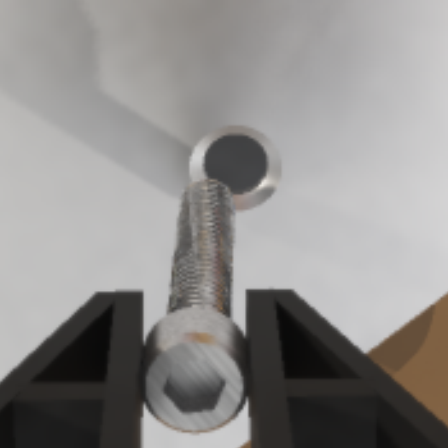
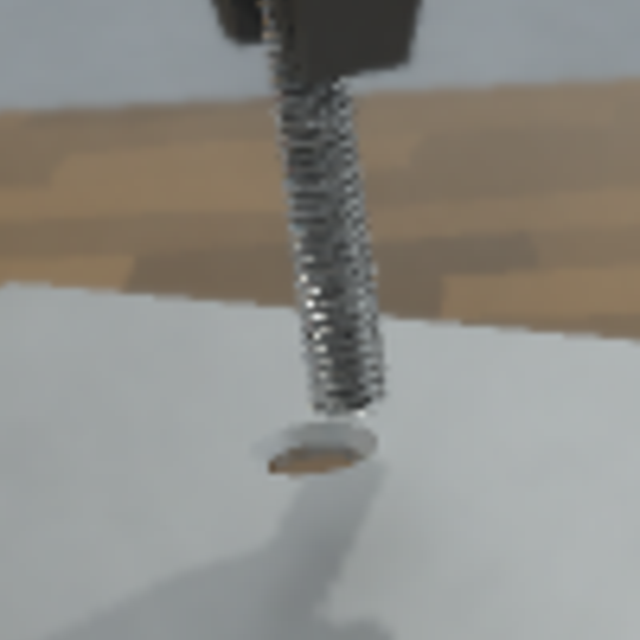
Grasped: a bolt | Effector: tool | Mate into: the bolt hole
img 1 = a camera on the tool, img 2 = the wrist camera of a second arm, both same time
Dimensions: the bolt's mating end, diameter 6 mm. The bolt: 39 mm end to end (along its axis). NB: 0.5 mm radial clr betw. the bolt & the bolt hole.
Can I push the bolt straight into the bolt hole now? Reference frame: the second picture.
Not yet. Shift the bolt 0.31 cm left and 0.22 cm away from the camera. Then slide it straight in.
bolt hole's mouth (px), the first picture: x=235, y=168
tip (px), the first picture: x=207, y=203
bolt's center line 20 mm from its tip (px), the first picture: x=201, y=287
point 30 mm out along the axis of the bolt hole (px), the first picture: x=239, y=302
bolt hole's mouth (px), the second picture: x=313, y=448
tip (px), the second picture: x=350, y=403
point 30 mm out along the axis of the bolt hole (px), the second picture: x=272, y=65
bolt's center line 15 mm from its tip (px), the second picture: x=326, y=215
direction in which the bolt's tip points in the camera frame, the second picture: [0.09, 0.94, 0.32]
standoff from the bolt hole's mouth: 0.41 cm
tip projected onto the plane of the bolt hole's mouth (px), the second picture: x=355, y=454
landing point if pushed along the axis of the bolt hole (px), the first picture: x=207, y=187
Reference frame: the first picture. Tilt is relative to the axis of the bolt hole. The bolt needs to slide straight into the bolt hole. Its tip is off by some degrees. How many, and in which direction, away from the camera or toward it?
2 degrees, away from the camera.
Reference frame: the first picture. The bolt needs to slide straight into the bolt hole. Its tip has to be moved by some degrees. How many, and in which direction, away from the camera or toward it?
2 degrees, toward the camera.
